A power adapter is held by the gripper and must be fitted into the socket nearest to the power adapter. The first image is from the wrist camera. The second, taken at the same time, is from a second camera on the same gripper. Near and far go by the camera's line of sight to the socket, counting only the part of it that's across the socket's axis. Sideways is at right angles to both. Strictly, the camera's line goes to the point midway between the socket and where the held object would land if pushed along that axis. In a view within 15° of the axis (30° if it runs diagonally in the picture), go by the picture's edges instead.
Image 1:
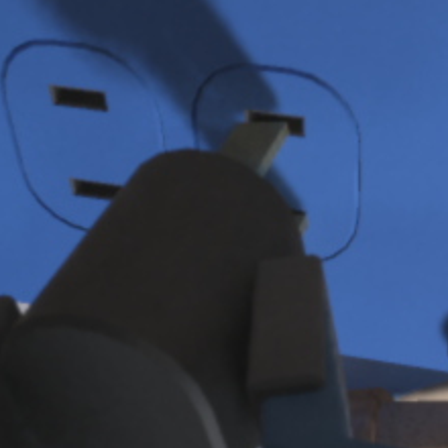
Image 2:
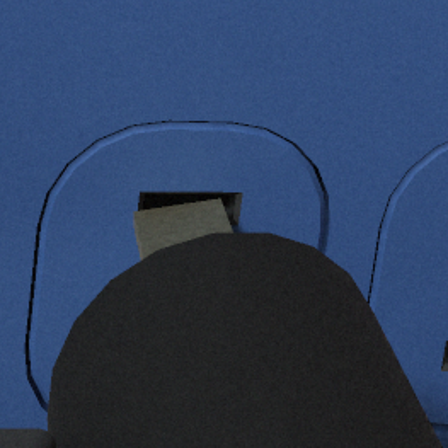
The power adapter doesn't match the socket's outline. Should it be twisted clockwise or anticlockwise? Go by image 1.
clockwise
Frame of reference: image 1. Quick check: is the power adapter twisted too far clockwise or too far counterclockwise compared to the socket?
counterclockwise
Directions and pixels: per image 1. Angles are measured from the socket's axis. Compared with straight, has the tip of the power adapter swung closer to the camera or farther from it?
closer
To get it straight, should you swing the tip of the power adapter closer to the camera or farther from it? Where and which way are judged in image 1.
farther
